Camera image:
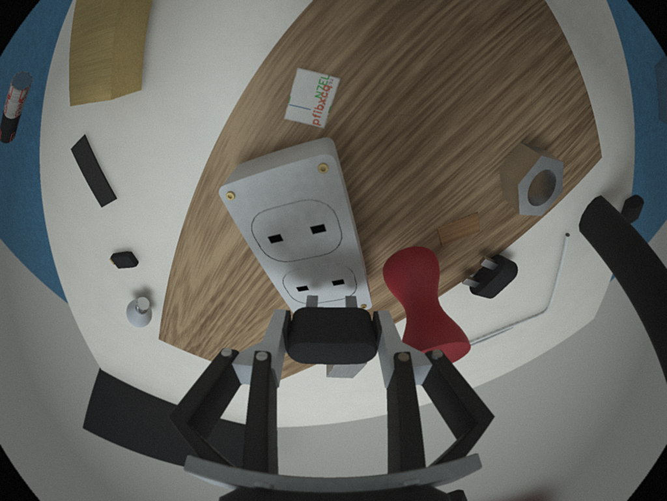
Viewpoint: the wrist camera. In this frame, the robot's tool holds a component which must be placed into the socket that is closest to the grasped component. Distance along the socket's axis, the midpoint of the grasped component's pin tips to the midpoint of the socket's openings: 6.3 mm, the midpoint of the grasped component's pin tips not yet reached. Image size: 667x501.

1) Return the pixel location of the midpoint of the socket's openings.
(320, 285)
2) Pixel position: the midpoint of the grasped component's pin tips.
(331, 297)
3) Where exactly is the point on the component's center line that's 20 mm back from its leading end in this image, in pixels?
(331, 321)
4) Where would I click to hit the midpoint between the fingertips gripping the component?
(331, 322)
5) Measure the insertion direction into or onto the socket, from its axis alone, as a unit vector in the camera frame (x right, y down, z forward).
[-0.02, -0.67, 0.74]
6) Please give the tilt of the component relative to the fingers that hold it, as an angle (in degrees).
0.0
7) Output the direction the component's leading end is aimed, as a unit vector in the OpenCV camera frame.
[-0.01, -0.45, 0.89]
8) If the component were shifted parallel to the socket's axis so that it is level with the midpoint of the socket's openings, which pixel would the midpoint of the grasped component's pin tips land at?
(331, 289)
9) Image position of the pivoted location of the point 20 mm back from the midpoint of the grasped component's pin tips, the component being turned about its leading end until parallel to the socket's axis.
(332, 327)
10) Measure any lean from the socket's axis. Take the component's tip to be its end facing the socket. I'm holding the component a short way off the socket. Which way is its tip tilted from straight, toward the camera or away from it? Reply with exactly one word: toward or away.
away
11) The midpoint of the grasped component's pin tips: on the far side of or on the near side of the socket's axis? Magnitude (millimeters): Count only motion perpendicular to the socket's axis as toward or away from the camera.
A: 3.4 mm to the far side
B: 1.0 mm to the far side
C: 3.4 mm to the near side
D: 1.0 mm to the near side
A
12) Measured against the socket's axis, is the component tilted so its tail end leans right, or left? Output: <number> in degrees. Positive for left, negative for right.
+0.6
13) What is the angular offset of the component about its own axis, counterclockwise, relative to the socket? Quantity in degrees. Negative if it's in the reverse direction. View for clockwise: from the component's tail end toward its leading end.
-16.0
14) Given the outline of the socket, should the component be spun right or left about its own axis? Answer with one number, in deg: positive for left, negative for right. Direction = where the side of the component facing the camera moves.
+16.0
